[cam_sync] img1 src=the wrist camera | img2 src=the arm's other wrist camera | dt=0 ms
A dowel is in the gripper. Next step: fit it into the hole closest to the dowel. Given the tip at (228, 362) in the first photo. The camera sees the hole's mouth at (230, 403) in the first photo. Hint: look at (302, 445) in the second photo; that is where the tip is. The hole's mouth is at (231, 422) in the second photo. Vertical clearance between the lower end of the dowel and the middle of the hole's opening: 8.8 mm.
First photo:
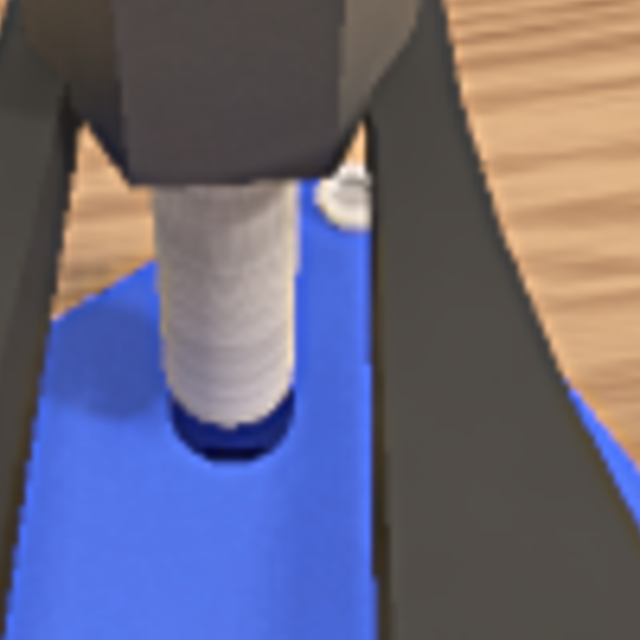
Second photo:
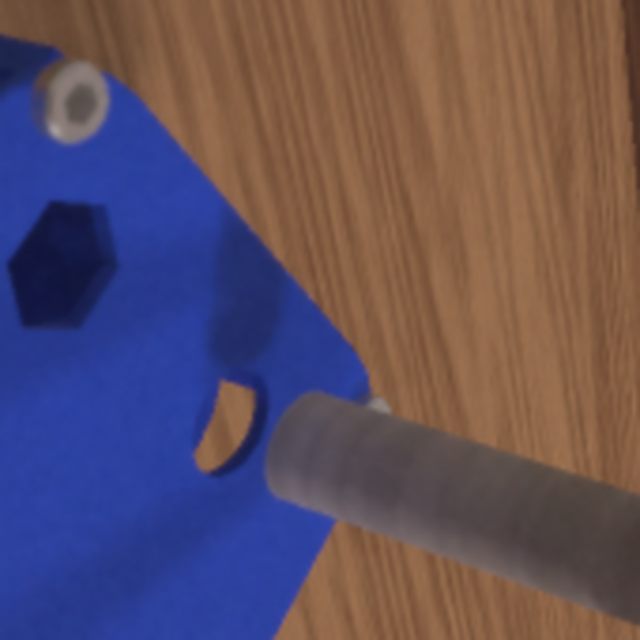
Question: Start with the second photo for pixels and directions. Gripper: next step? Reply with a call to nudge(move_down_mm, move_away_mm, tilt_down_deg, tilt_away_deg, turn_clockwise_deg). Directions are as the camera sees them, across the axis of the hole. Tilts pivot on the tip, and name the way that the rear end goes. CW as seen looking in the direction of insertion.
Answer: nudge(0.0, 0.1, 0, 0, 0)
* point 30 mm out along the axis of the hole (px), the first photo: (224, 246)
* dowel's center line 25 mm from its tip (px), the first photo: (225, 225)
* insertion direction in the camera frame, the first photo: [0.08, 0.61, 0.79]
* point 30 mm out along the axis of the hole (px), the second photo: (487, 506)
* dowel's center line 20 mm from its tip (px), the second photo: (475, 504)
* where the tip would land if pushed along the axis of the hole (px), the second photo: (231, 422)
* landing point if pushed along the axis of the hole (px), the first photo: (230, 404)
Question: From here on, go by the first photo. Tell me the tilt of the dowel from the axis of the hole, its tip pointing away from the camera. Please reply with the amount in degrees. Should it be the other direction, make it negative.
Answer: 0
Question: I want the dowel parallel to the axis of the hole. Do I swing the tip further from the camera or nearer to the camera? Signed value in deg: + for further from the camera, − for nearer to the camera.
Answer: 0
